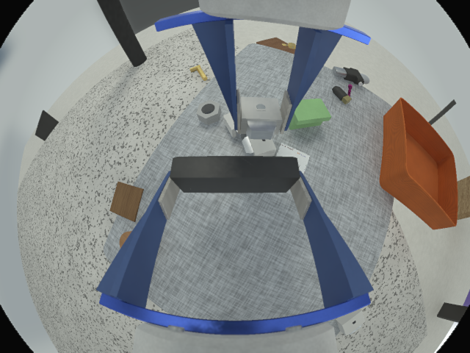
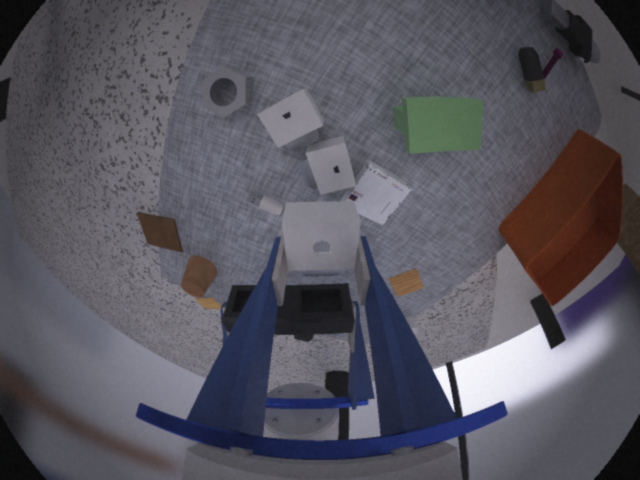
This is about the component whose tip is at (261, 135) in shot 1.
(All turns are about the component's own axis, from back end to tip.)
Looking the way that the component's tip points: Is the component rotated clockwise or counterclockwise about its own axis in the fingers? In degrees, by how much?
2° counterclockwise
